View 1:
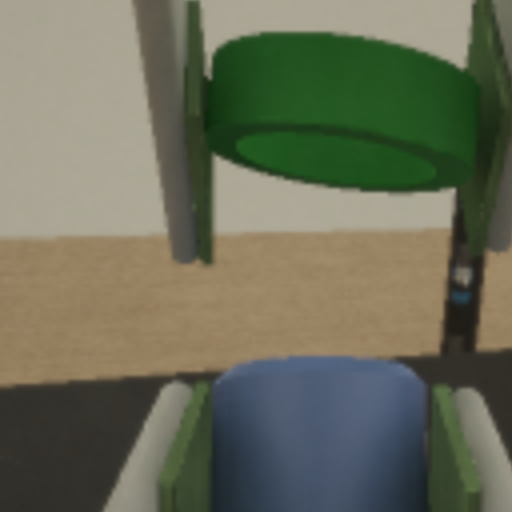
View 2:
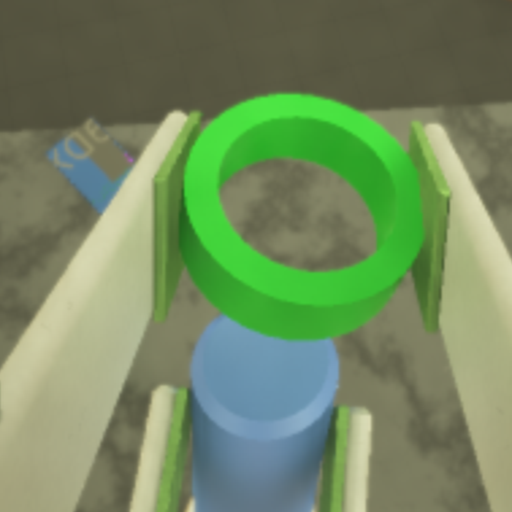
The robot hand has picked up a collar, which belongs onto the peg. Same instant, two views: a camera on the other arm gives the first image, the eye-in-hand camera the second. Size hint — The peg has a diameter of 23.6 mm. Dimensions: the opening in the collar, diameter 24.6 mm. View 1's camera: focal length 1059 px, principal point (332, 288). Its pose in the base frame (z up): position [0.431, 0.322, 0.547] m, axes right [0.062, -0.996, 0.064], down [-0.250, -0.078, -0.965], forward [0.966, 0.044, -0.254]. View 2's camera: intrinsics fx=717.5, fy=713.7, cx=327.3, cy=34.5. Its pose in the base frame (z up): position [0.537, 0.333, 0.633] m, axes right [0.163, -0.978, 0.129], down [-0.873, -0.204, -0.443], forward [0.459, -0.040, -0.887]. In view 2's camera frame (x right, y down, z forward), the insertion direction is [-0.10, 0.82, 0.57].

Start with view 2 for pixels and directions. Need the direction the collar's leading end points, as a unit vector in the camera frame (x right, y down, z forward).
[-0.23, 0.71, 0.66]
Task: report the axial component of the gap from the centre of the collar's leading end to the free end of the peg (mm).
26 mm
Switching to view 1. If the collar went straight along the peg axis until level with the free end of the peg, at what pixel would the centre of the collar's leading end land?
(337, 377)
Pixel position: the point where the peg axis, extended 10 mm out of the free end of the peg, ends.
(318, 283)
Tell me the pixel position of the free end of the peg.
(318, 371)
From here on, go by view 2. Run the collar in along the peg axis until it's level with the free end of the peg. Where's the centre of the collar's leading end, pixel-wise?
(282, 333)
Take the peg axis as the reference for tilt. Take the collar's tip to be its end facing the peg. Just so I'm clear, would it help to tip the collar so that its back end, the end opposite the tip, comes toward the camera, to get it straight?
No
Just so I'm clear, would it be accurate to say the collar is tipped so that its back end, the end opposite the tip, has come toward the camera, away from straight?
Yes
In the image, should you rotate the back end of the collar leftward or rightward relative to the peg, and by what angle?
Leftward, 7.9°
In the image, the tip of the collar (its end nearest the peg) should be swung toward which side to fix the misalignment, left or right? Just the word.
right
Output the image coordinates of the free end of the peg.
(266, 358)
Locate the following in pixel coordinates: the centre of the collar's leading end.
(294, 227)
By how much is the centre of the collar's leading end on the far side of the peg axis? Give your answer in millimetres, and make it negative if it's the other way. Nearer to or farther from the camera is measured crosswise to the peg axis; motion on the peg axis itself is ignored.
5
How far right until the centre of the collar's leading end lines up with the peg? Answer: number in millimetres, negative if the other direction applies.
-2
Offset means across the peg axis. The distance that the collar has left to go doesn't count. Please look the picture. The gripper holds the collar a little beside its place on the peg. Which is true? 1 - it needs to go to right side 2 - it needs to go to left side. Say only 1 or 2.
2
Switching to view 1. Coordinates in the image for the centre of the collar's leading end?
(335, 161)
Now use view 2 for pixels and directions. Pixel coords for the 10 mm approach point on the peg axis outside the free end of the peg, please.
(269, 321)
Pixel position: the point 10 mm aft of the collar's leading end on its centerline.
(309, 187)
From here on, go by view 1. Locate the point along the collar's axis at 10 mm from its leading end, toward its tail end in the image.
(346, 81)
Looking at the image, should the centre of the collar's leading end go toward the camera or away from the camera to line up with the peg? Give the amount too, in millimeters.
Toward, 5 mm
